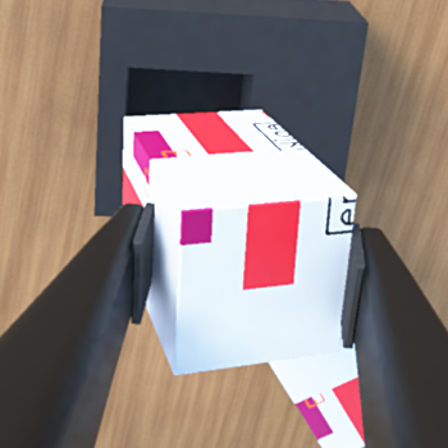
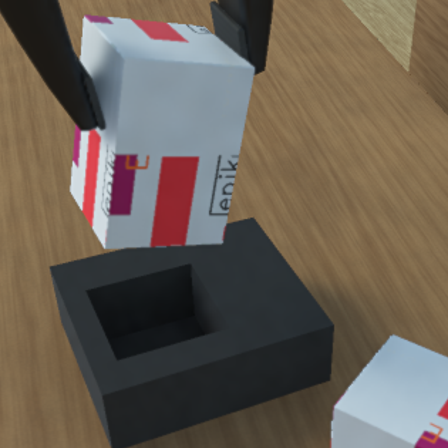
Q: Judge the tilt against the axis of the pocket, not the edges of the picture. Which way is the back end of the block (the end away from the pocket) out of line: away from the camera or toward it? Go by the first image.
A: Toward it
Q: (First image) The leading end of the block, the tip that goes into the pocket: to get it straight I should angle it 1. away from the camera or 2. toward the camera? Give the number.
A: 2
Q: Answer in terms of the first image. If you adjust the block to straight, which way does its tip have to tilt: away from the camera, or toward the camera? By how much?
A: Toward the camera, 2.0 degrees
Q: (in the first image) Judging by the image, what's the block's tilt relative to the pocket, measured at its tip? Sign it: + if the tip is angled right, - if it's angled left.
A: -14.1°
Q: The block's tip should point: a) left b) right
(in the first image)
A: b
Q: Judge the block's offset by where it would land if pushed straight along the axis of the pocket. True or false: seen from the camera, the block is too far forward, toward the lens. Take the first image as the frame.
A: True
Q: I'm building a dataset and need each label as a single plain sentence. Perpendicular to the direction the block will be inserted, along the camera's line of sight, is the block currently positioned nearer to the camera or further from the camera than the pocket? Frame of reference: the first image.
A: It is positioned nearer to the camera.
